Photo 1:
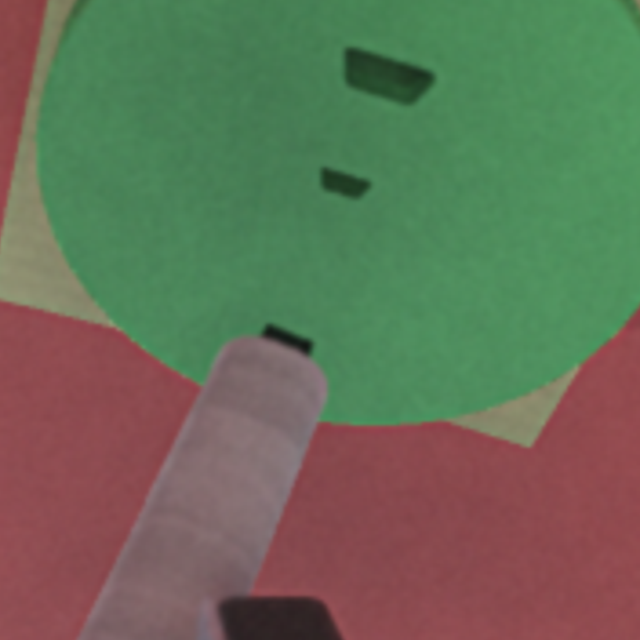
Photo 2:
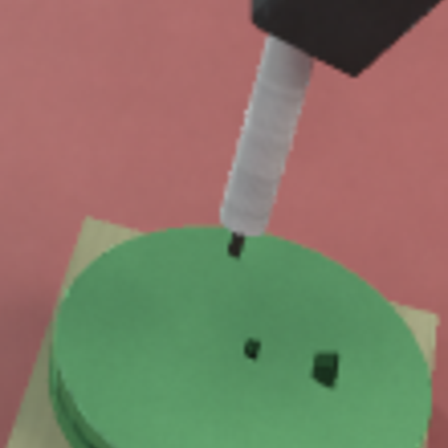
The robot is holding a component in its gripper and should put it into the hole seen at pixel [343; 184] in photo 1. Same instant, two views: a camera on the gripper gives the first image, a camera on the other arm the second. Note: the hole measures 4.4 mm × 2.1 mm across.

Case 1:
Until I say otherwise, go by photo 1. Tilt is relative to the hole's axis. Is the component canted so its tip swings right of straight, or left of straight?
Right

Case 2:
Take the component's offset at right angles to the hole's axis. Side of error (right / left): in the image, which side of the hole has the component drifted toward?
Left

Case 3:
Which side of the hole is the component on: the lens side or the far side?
the far side

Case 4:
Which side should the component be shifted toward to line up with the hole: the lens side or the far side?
the lens side

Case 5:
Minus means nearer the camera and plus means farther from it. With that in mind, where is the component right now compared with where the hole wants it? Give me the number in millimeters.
+5.1 mm

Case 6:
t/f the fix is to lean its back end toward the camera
false

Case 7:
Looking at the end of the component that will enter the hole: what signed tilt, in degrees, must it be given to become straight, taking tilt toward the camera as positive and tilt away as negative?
3.7°
